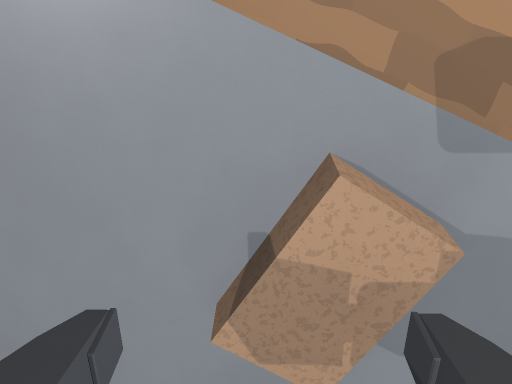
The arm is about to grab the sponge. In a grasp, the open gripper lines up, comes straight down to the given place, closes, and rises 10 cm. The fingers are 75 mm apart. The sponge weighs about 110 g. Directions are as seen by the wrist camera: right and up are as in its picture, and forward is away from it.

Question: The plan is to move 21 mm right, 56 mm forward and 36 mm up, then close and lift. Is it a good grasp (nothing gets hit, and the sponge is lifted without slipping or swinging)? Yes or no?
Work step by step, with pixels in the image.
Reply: Open fingertips: (219, 191) and (409, 192)
Their height above the table: 12 mm
Way in: a finger hits the sponge at (419, 225).
Answer: No

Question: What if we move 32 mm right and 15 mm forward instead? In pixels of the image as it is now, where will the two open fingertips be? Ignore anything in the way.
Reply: (244, 312) and (498, 315)

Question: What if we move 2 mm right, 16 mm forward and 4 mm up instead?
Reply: (144, 298) and (394, 301)
